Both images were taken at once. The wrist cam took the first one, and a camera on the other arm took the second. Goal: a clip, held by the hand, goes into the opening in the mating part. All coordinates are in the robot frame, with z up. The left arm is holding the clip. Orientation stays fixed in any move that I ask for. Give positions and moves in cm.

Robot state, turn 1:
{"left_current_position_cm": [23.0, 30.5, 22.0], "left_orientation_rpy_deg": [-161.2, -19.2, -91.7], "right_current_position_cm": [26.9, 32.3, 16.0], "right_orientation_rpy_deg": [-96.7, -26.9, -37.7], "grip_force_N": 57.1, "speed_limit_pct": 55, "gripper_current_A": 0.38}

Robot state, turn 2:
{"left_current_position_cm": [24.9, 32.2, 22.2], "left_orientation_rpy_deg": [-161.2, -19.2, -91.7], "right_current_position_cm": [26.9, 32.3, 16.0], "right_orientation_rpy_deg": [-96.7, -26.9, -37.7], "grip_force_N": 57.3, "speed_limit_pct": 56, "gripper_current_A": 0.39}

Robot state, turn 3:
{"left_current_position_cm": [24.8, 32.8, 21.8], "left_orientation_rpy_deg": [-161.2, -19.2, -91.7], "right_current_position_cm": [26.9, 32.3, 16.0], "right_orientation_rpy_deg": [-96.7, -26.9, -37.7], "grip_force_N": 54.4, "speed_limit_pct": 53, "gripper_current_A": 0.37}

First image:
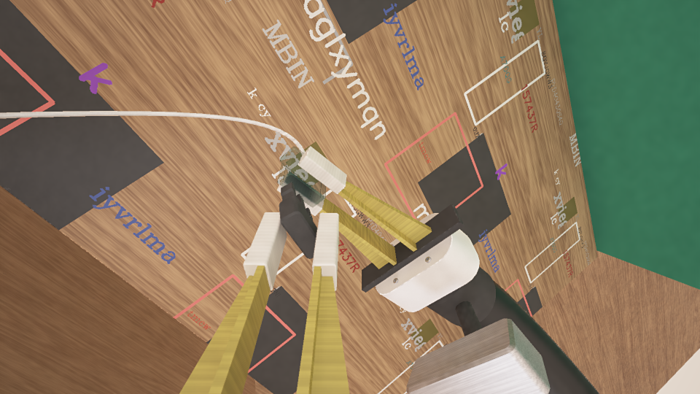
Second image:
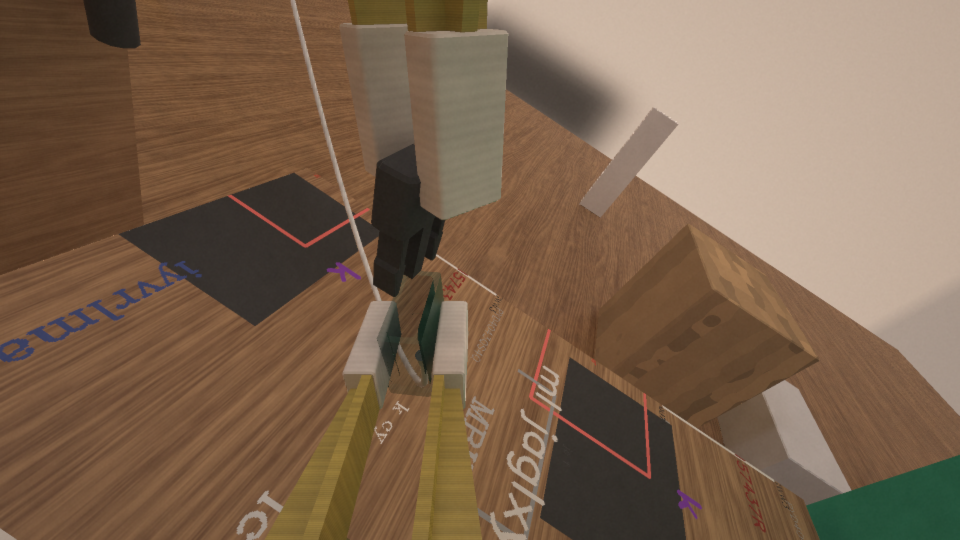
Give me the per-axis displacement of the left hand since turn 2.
[-0.1, 0.6, -0.4]

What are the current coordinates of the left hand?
[24.8, 32.8, 21.8]
